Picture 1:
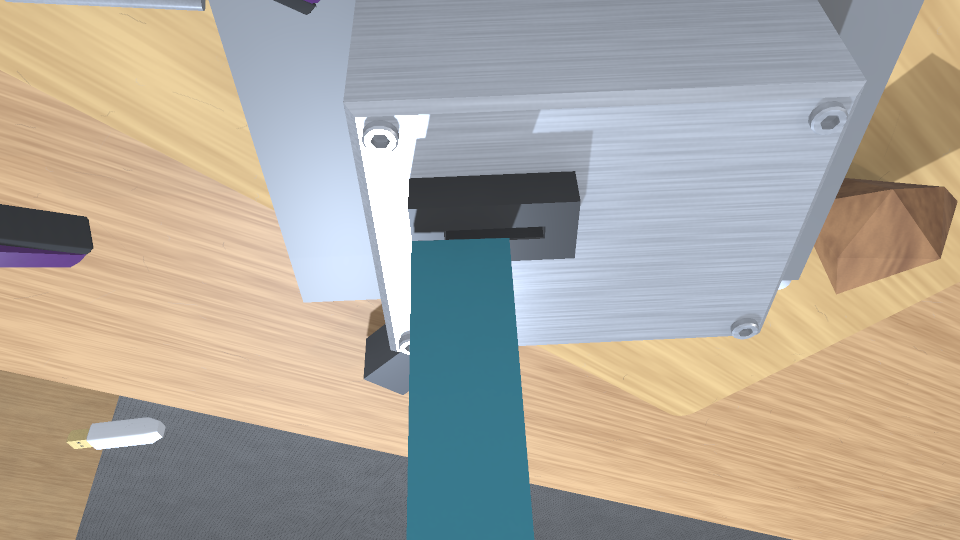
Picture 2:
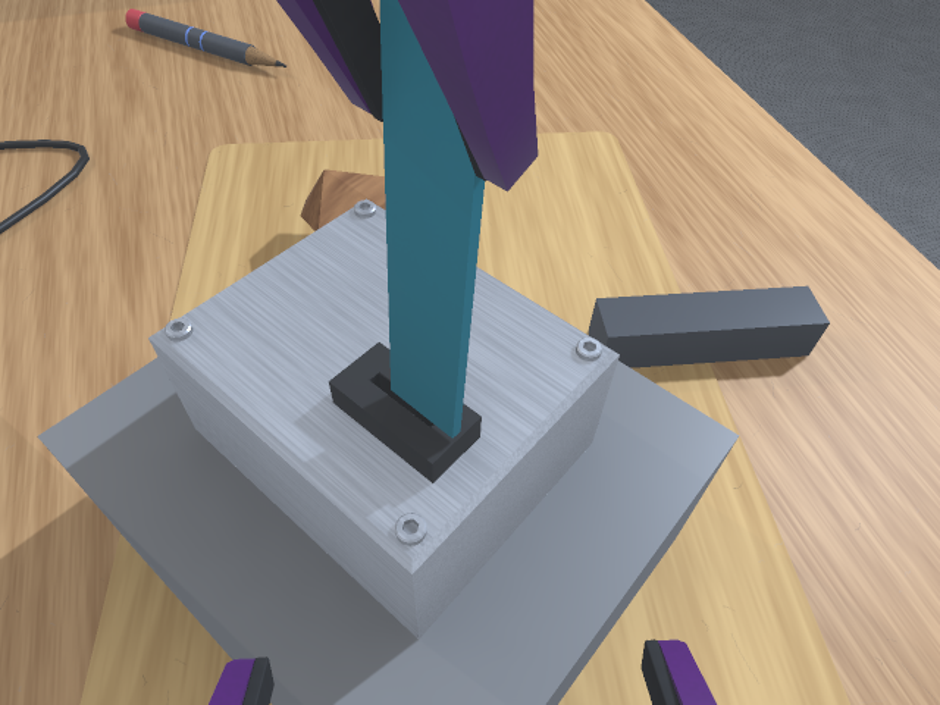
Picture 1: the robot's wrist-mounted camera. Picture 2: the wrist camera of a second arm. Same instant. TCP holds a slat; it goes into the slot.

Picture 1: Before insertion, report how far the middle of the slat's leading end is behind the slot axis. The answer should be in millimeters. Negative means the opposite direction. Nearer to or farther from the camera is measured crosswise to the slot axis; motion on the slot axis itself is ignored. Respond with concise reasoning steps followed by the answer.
Picture 1: tip at (460, 242), slot at (494, 234)
Picture 2: tip at (424, 411), slot at (403, 398)
Let g be the gap along the axis, d the offset away from picture 1's camera, and s the offset to the right in picture 1
s ≈ -6.1 mm
In picture 1 it looks 1.0 mm out along the axis: 0.73 g + 0.68 d + 0.02 s = 1.0
In picture 2 it looks 3.9 mm across the axis (right is positive): 0.74 d - 0.68 s = 3.9
Solving: g = 1.8 mm, d = -0.3 mm
Answer: -0.3

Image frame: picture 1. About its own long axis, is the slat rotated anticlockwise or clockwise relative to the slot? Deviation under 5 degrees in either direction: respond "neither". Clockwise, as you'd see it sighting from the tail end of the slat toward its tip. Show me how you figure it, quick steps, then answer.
Across its tip, its midline runs from (411, 244) to (509, 241)
Matched to the slot, that would run from (411, 244) to (509, 240)
So it's rolled about 1° clockwise
Answer: neither

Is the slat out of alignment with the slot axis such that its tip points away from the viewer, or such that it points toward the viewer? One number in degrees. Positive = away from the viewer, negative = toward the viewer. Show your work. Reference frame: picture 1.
If it were straight, the slat would be seen about 48° from end-on
It's seen about 51° from end-on
Its tail end leans 51 - 48 = 3° away from the viewer, so its tip points toward the viewer
Answer: -3

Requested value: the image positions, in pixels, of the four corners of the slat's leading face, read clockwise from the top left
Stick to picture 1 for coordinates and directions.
(411, 240), (509, 237), (508, 245), (412, 248)

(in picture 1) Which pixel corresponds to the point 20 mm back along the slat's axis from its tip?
(463, 340)

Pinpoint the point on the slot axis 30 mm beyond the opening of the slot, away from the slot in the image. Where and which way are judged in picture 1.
(505, 379)

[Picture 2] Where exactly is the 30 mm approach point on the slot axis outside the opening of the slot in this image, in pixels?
(395, 296)

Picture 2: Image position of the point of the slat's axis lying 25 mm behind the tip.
(427, 323)

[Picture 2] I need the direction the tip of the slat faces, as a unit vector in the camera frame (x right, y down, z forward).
[-0.07, 0.67, 0.74]

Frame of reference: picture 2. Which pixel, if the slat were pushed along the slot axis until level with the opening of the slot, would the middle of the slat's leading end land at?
(425, 415)

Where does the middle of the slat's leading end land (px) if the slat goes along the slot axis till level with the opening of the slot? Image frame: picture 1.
(460, 235)

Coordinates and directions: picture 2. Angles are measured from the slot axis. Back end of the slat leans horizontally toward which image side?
Right

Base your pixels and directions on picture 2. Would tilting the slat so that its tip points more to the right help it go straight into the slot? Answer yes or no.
yes
